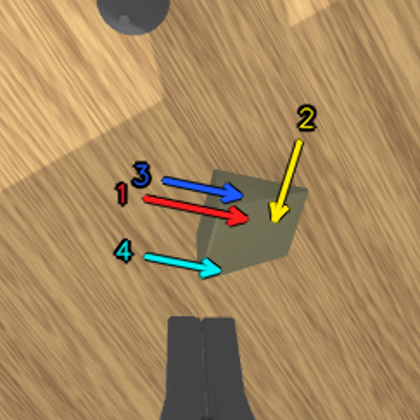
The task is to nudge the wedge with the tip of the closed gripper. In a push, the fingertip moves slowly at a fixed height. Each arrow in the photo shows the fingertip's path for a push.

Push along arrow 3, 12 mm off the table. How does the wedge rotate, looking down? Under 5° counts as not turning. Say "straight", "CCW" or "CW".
CW

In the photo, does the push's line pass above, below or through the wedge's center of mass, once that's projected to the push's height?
Above it
